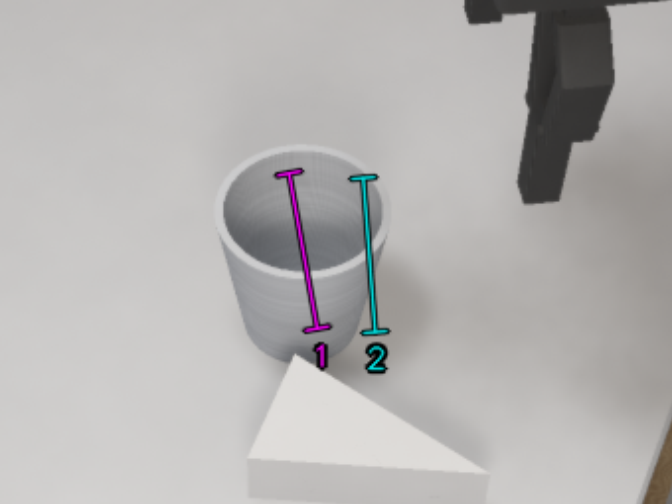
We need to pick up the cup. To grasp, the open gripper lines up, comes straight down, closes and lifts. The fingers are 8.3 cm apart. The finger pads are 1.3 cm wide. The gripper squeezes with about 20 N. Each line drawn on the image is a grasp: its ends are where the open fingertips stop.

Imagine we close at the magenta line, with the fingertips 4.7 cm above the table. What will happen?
It's held firmly, and lifts cleanly.
